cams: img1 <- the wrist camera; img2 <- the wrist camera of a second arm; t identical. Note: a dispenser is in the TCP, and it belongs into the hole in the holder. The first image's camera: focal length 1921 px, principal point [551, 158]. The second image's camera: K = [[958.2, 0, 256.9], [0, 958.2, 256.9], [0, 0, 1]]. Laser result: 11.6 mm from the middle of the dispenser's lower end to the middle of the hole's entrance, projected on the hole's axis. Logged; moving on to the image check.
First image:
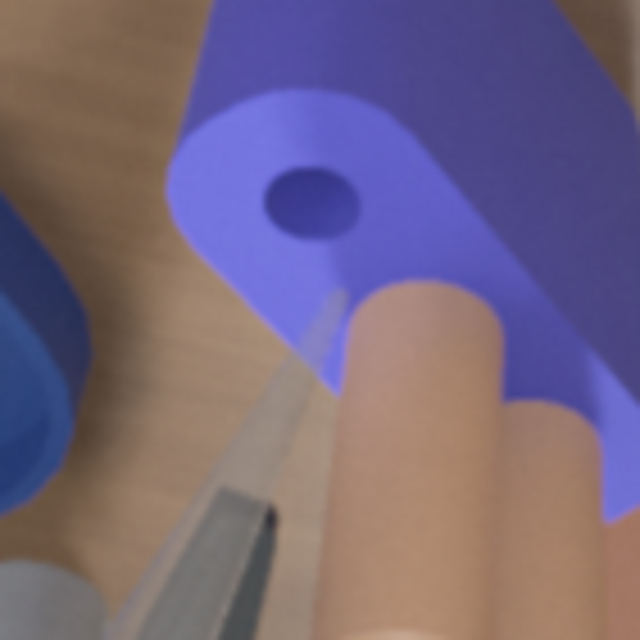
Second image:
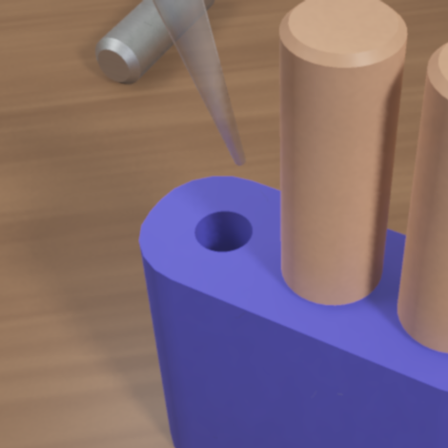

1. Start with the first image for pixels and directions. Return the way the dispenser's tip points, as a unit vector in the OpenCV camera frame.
[0.24, -0.59, 0.77]

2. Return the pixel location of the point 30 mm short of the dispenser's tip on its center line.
[192, 580]

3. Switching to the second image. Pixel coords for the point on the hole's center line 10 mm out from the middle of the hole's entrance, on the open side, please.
[219, 178]

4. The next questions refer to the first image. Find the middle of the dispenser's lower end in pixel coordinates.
[339, 295]

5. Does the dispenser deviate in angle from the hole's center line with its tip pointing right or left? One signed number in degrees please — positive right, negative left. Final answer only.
+14

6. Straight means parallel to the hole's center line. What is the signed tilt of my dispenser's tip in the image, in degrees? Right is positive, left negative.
14°

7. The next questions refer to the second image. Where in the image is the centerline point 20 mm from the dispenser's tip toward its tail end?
[197, 50]

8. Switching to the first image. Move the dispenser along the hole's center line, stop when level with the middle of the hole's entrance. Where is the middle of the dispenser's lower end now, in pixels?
[351, 203]

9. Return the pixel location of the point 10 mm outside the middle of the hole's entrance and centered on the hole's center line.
[299, 283]

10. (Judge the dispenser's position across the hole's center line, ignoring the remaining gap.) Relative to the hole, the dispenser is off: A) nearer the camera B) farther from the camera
A

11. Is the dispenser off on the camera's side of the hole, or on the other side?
the camera's side

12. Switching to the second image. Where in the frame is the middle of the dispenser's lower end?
[240, 161]

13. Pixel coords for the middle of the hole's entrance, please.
[223, 231]

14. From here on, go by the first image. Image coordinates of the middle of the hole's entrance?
[312, 204]

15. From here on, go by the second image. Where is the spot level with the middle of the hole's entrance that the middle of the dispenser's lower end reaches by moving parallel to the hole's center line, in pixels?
[243, 222]
